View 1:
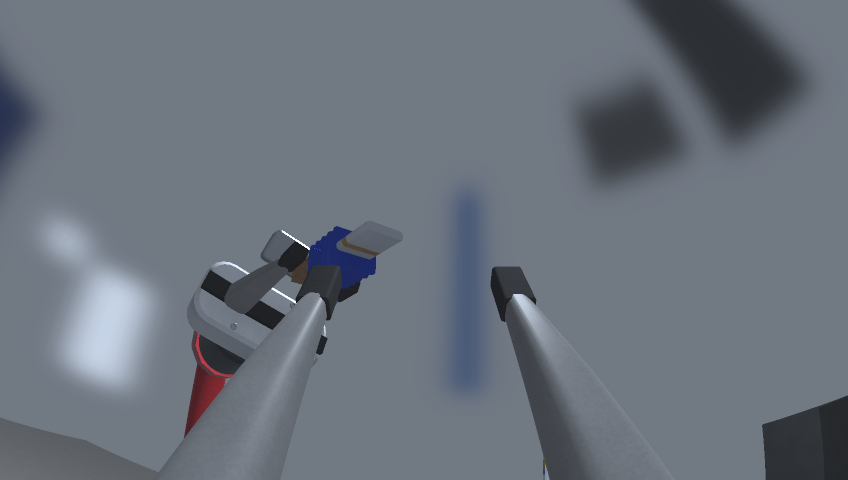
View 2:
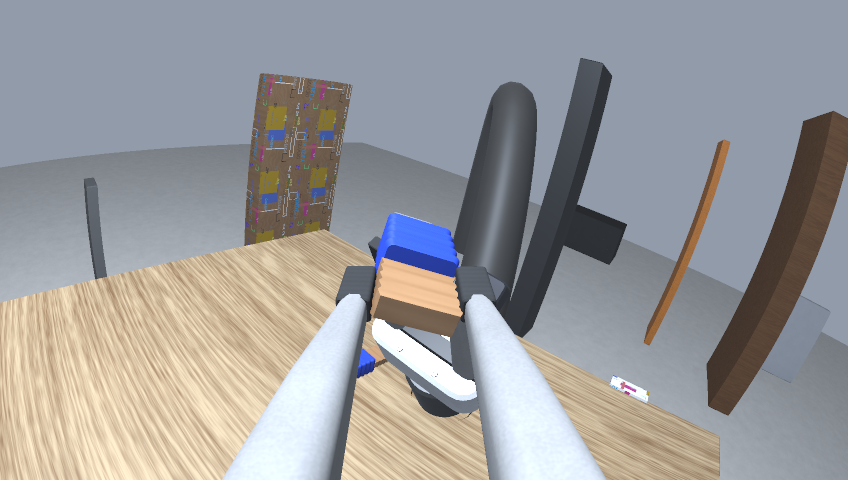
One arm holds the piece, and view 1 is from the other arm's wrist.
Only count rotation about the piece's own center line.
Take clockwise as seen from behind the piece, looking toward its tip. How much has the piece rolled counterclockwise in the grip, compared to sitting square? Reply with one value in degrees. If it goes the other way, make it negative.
-18
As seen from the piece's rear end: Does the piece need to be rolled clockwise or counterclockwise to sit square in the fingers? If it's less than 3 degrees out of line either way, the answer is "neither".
counterclockwise
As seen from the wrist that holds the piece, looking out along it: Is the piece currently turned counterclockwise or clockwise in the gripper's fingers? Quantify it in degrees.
18 degrees clockwise
